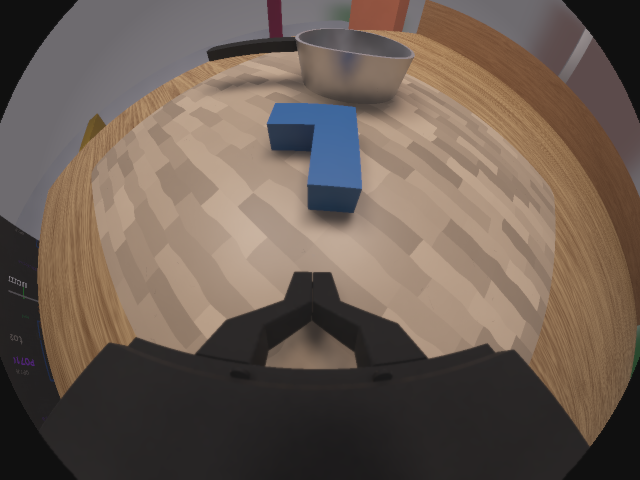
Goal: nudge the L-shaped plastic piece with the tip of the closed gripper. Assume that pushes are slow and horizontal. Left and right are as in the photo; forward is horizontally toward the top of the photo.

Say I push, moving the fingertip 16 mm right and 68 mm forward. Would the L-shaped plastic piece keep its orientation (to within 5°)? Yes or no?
No

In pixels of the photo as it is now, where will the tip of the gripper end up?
(338, 178)
